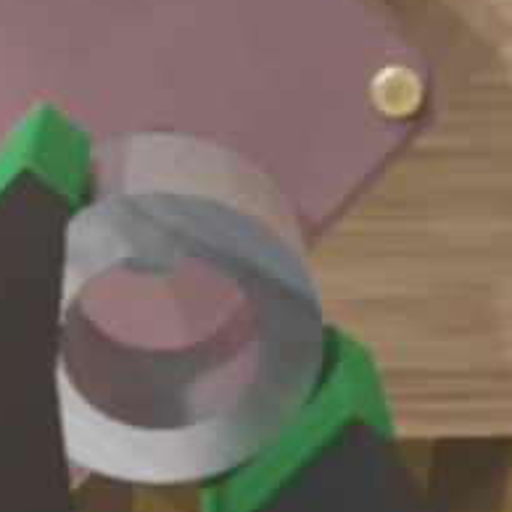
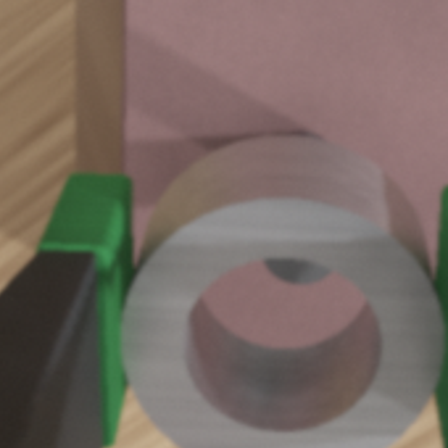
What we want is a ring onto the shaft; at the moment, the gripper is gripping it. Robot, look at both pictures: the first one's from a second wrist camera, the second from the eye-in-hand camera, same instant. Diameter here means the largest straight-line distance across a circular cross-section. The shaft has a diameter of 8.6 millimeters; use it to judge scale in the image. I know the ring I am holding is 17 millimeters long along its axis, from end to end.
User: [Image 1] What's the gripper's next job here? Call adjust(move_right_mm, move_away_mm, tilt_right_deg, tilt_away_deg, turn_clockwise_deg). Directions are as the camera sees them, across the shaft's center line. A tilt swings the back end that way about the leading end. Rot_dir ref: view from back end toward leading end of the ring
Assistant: adjust(-1.2, -1.2, 0, 0, 0)
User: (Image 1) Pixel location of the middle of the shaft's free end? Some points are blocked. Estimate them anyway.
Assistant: (149, 237)
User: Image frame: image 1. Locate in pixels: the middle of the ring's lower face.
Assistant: (160, 270)
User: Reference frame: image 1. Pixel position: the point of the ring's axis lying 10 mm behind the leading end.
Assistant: (160, 312)
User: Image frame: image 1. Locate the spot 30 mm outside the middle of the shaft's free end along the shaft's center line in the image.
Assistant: (145, 372)
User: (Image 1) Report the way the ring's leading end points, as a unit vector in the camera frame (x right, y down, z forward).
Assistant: [0.01, -0.28, 0.96]
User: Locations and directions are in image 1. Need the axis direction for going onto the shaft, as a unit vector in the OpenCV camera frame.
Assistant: [0.01, -0.28, 0.96]
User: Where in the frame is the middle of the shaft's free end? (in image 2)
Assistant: (301, 248)
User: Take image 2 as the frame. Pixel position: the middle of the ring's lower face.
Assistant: (284, 270)
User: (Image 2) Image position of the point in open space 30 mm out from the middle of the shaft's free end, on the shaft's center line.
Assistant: (300, 390)
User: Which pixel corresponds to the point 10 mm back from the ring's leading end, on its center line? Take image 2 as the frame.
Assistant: (283, 314)
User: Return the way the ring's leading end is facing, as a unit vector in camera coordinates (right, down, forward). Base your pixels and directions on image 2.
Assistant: [0.01, -0.28, 0.96]
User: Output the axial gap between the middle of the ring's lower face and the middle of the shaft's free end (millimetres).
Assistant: 5.8
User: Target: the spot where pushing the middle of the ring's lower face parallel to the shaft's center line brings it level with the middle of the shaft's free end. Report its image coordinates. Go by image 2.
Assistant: (285, 246)
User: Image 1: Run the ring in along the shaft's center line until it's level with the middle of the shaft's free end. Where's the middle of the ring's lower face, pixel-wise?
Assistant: (160, 247)
